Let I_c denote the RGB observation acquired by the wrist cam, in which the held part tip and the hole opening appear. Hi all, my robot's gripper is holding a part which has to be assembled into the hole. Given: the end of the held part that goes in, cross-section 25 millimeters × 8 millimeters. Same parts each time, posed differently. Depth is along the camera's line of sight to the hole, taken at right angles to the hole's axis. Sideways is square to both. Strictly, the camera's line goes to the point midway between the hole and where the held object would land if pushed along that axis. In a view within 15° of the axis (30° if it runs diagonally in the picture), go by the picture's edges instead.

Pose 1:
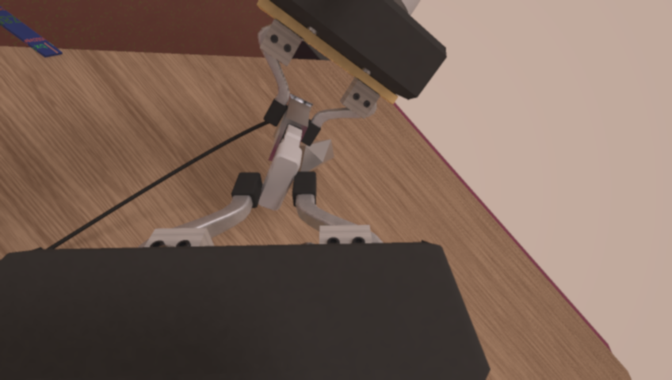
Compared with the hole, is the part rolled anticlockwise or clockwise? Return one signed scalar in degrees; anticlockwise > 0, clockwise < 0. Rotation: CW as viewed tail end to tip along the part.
0
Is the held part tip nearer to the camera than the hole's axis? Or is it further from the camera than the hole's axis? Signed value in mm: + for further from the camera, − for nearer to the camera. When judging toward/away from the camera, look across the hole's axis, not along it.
-2.2
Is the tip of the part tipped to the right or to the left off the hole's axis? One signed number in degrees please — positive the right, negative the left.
1
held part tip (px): (287, 144)
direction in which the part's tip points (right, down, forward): [-0.04, -0.54, 0.84]
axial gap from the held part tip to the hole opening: 4.1 mm

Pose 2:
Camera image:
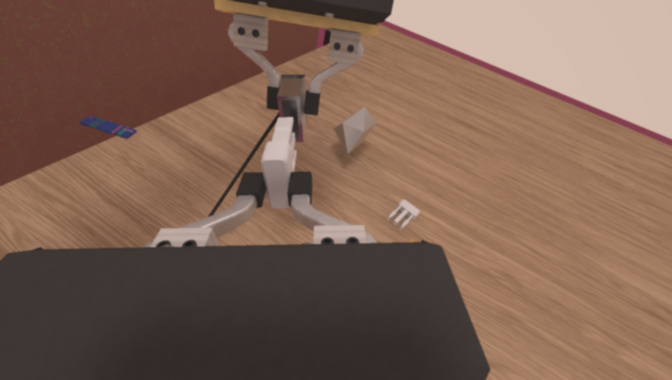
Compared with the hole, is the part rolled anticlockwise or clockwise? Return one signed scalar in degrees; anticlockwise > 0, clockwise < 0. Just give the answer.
0
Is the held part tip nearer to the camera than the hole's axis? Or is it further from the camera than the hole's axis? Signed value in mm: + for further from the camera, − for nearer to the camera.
0.0
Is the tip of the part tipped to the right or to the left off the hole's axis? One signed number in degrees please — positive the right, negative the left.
0
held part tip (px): (287, 136)
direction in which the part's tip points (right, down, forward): [-0.03, -0.64, 0.77]
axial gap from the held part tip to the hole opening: 19.1 mm

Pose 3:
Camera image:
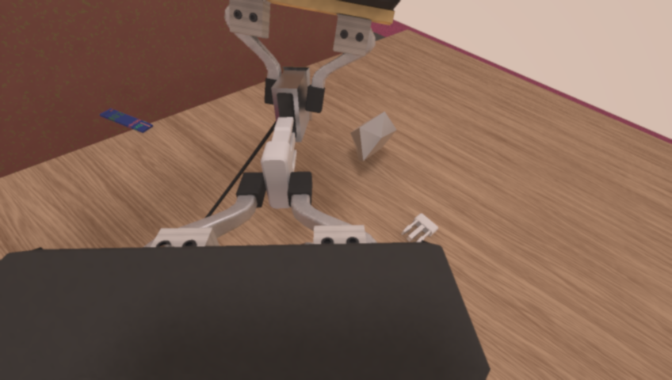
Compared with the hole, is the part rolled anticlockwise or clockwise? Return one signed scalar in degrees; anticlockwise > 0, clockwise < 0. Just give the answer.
0
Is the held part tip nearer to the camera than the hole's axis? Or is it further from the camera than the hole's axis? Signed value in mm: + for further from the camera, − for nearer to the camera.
9.8
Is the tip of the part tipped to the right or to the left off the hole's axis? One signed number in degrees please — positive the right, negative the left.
-6
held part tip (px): (287, 136)
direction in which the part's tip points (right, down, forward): [-0.03, -0.64, 0.77]
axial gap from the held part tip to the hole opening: 1.6 mm

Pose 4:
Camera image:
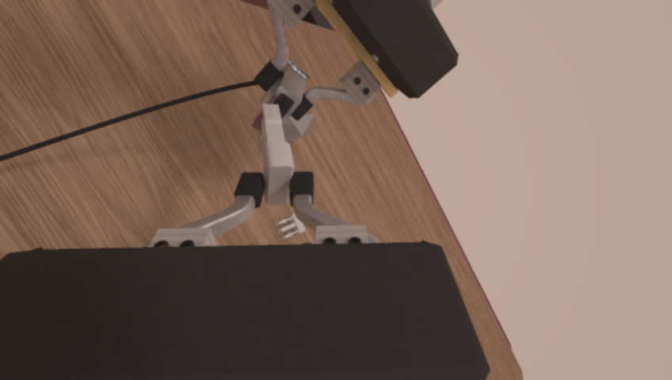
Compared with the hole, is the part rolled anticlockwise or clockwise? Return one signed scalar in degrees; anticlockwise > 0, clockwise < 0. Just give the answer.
27
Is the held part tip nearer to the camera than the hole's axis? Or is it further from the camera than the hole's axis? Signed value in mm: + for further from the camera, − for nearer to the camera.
2.1
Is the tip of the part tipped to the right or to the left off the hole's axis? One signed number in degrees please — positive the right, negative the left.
-18
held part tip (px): (269, 122)
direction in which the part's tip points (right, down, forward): [-0.23, -0.79, 0.56]
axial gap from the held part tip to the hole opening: 6.3 mm

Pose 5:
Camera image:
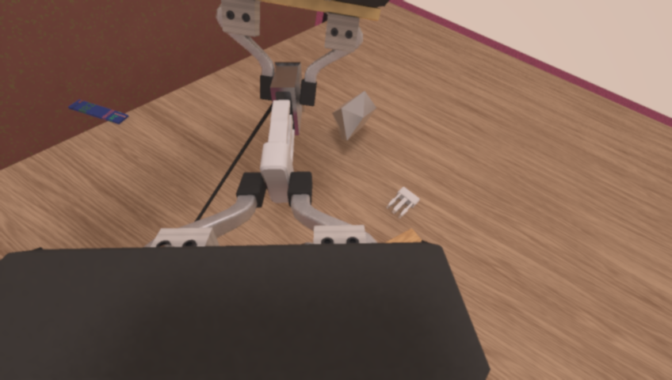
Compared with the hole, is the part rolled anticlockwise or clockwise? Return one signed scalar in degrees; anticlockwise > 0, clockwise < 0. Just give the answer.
0
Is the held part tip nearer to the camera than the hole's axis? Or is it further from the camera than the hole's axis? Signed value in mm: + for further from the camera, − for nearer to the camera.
-5.5
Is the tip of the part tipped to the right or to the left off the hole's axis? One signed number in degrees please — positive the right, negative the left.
-4
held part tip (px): (284, 117)
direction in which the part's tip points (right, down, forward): [-0.03, -0.84, 0.54]
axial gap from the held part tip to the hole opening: 14.6 mm
